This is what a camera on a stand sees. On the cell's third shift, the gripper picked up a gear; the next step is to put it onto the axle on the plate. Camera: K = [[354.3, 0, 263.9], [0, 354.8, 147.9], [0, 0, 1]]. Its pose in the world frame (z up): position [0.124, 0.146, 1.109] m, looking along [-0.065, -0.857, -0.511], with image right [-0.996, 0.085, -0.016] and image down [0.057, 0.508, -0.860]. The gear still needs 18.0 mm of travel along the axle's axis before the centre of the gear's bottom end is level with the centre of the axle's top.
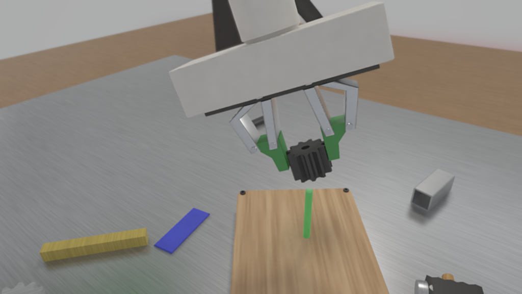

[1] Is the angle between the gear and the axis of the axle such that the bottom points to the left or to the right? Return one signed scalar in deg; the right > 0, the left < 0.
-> 18

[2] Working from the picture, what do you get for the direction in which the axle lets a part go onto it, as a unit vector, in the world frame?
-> [0.00, 0.00, -1.00]

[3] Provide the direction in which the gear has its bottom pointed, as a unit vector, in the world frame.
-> [-0.28, 0.20, -0.94]

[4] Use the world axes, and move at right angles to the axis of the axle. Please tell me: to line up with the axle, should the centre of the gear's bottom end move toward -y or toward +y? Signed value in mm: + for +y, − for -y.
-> 0

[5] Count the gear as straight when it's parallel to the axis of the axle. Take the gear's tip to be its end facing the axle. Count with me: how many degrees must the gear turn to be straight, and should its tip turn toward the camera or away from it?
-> 8 degrees, away from the camera.

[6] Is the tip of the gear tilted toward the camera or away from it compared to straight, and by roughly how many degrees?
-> Toward the camera, 8°
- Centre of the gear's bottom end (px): (312, 172)
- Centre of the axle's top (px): (309, 190)
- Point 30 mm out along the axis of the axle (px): (311, 158)
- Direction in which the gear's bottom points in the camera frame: [0.31, 0.89, 0.33]
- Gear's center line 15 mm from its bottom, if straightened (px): (313, 155)
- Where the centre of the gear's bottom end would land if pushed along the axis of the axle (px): (311, 190)
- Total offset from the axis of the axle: 2 mm
